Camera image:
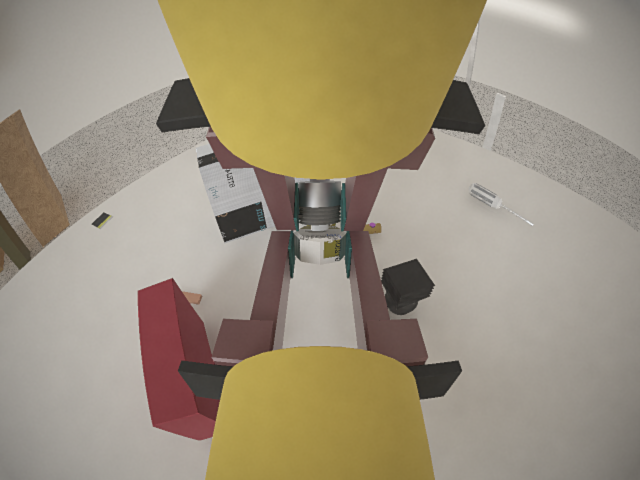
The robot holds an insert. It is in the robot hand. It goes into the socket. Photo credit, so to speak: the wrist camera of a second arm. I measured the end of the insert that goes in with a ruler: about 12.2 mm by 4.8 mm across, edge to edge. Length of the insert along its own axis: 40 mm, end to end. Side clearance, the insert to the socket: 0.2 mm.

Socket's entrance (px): [315, 231]
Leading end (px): [320, 229]
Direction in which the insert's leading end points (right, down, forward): [0.01, 0.97, 0.26]
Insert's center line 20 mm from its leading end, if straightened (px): [320, 198]
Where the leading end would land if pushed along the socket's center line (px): [320, 230]
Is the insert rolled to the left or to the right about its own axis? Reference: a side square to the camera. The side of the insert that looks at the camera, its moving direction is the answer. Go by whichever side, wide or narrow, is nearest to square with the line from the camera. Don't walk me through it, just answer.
Right
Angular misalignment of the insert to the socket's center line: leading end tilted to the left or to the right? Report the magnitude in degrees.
0°
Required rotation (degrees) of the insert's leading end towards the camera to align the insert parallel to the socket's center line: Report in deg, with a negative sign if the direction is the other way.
-4
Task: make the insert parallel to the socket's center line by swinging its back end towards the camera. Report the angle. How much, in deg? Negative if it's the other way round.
4
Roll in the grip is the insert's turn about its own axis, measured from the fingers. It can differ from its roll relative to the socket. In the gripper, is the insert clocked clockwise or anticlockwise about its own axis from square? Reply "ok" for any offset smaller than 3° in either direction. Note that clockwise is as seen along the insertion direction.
Anticlockwise
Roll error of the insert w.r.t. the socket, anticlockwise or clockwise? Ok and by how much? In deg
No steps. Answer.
30° anticlockwise
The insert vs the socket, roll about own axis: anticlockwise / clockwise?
Anticlockwise
